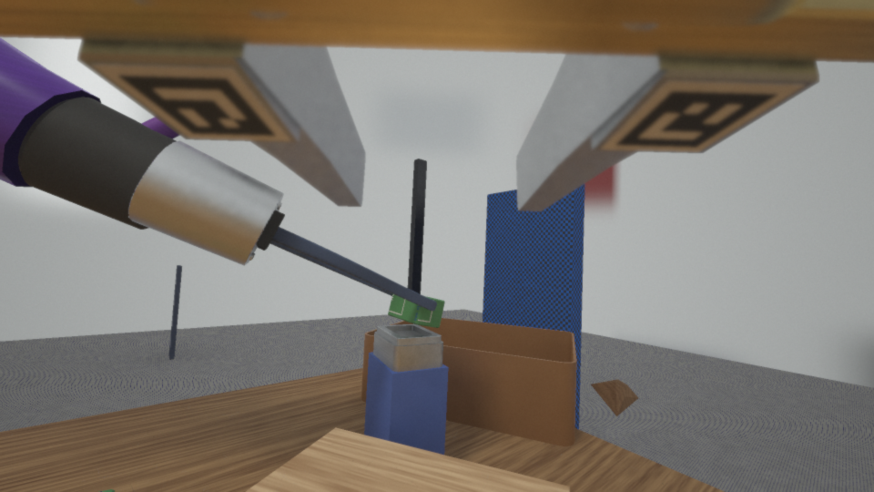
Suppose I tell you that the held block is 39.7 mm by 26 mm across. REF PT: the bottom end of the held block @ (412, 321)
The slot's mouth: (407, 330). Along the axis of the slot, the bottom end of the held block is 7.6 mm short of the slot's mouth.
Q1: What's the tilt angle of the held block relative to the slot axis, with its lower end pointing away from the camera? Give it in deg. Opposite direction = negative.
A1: -5
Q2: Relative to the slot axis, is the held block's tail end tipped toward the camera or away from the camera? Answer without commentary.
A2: away
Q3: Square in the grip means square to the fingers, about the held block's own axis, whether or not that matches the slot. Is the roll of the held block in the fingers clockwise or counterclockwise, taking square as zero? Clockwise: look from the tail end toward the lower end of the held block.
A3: counterclockwise
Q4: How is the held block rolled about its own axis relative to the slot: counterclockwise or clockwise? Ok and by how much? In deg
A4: counterclockwise, 15°
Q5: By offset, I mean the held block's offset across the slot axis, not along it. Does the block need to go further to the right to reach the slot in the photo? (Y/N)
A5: N
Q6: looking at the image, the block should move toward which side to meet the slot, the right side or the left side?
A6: the left side
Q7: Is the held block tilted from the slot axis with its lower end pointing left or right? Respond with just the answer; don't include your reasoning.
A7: left
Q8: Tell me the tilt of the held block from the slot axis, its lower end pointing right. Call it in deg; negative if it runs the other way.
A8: -10
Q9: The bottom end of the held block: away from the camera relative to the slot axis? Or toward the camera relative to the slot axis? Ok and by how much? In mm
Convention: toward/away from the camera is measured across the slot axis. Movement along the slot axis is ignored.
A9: Unclear from this view: probably between 9.0 mm toward and 8.0 mm away. I'd look again from closer, or from another side.
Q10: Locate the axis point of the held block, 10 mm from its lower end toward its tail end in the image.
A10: (415, 309)
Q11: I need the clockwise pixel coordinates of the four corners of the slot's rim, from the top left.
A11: (383, 326), (412, 325), (433, 334), (401, 336)
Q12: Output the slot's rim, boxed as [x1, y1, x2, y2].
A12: [383, 325, 433, 336]
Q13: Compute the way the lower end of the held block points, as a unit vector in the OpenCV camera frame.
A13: [-0.22, 0.96, -0.15]
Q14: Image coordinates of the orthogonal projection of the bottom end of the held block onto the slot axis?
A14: (408, 321)
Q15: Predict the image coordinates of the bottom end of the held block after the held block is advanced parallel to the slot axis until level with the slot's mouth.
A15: (412, 330)
